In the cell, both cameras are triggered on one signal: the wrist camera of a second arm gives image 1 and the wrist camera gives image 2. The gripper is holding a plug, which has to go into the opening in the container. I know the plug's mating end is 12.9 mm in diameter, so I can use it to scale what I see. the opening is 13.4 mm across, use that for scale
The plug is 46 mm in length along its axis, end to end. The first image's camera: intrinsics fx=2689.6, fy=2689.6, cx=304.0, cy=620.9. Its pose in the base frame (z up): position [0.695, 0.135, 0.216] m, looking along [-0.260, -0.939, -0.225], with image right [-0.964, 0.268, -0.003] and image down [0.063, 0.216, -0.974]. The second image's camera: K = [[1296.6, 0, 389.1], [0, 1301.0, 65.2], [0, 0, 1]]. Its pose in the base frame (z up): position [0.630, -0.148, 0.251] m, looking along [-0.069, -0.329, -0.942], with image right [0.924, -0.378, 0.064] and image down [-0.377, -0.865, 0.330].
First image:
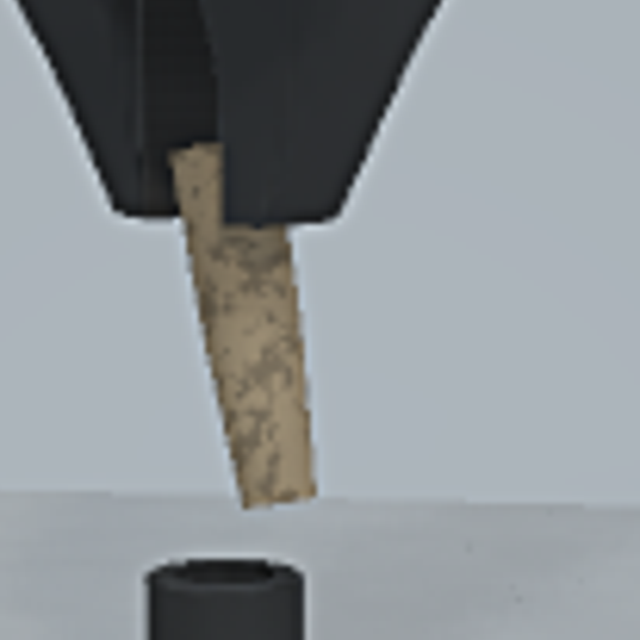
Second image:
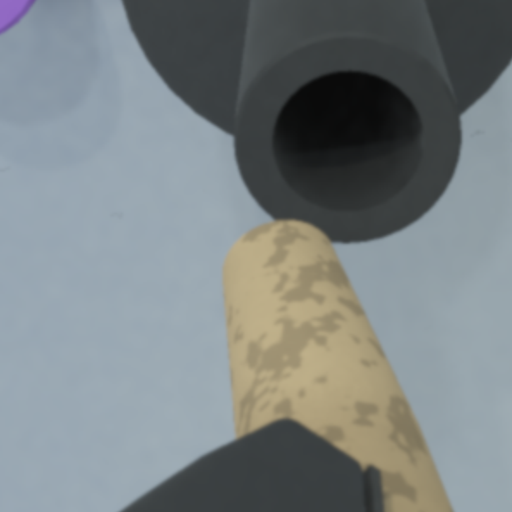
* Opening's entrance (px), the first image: (223, 573)
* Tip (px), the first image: (279, 502)
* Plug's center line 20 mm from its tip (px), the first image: (255, 348)
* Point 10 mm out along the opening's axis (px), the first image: (223, 496)
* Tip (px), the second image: (279, 269)
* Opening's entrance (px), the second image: (348, 142)
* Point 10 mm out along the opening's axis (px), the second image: (352, 190)
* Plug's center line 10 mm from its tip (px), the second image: (299, 342)
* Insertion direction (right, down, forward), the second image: [-0.06, -0.33, 0.94]
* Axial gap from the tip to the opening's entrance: 7.8 mm
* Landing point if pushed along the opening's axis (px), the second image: (281, 227)
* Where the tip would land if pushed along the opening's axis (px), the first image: (279, 561)
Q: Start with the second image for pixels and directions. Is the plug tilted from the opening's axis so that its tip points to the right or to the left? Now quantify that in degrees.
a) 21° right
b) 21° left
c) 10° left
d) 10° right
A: c
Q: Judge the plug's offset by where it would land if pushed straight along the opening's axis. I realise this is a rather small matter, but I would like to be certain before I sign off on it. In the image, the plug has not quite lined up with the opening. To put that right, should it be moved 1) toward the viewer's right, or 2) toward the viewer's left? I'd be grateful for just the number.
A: 1
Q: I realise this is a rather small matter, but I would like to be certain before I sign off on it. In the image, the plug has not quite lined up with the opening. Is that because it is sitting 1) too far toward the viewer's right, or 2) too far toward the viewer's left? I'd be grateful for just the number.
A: 2
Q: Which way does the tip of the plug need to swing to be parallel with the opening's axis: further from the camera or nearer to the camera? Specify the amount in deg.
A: 7° further
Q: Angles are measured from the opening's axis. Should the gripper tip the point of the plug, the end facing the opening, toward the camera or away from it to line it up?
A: Away from it
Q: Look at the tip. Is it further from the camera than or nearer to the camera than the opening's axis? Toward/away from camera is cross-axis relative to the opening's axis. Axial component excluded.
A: Further
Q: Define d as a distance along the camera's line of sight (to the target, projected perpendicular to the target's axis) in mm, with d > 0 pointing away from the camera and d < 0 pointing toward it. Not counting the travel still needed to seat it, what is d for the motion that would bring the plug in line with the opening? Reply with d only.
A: -8.1
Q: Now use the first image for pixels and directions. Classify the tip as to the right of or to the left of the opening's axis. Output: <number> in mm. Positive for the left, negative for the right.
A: -7.2
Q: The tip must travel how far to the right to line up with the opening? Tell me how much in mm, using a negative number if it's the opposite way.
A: -7.2
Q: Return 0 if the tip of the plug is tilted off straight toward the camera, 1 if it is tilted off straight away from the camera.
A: 0
